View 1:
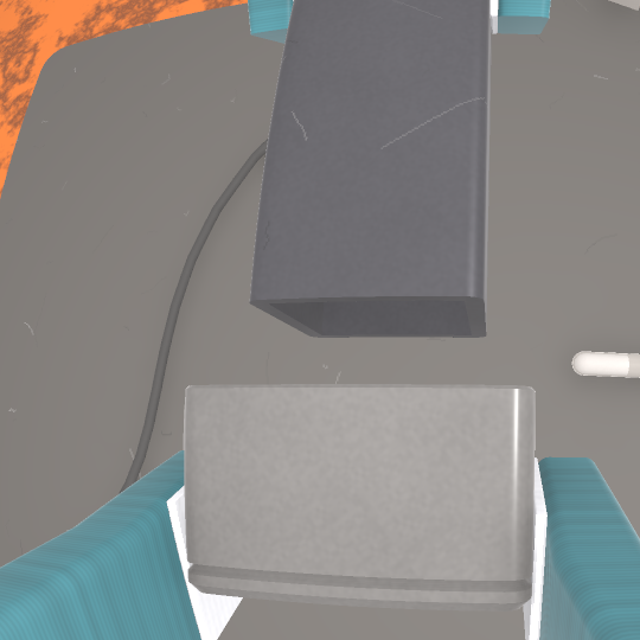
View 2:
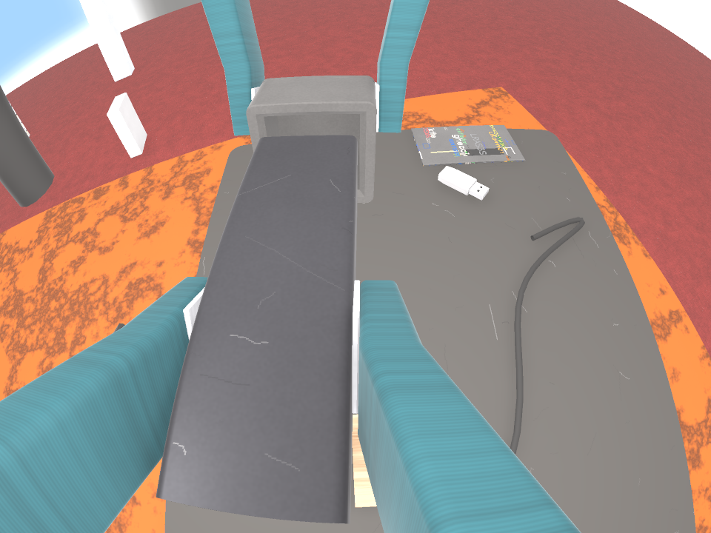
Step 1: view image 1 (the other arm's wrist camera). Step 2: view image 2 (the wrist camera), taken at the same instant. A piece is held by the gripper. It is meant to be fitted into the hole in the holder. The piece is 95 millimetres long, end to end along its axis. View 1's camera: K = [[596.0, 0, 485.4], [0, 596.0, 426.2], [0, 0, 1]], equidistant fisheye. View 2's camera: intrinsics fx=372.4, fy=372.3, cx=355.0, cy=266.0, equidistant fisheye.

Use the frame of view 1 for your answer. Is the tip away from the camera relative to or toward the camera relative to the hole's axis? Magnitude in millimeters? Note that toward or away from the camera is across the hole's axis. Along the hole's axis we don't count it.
toward, 0.2 mm
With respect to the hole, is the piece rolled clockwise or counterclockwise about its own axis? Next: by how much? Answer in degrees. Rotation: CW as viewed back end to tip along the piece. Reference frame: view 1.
0°
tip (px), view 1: [381, 320]
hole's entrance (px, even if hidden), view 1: [379, 396]
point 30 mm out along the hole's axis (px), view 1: [387, 198]
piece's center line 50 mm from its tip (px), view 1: [401, 37]
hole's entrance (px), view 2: [313, 157]
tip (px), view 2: [310, 176]
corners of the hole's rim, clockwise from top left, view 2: [262, 119], [359, 116], [359, 192], [275, 193]
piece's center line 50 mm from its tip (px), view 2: [288, 309]
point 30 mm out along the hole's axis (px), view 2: [303, 216]
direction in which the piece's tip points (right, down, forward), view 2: [0.02, -0.77, 0.64]
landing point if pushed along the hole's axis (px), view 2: [313, 157]
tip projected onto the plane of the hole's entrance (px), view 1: [379, 396]
